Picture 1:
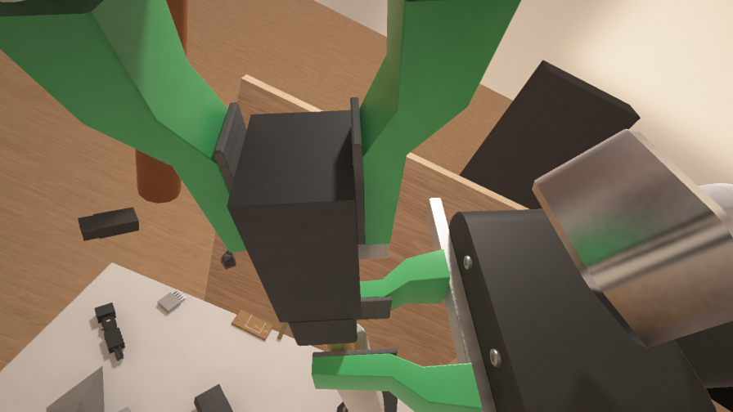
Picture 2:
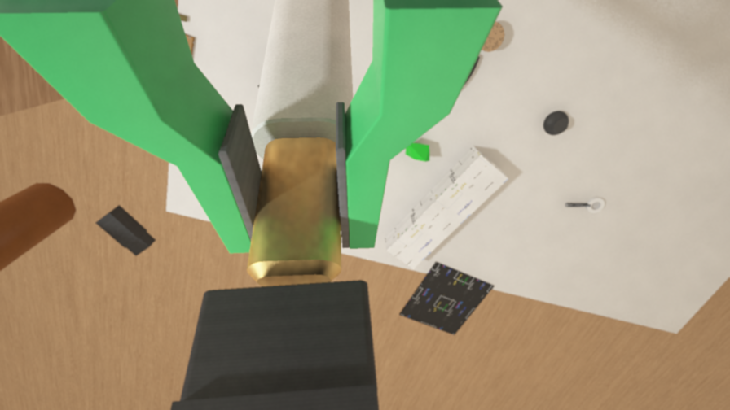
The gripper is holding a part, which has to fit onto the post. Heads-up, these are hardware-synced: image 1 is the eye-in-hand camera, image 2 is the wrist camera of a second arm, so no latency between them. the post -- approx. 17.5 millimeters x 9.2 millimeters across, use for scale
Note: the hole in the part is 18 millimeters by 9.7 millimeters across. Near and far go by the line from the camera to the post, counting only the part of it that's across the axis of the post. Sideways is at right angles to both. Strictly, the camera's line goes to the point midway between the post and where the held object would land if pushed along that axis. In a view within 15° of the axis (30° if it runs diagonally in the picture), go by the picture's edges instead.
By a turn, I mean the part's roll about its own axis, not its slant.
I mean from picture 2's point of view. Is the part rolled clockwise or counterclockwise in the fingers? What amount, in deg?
0°
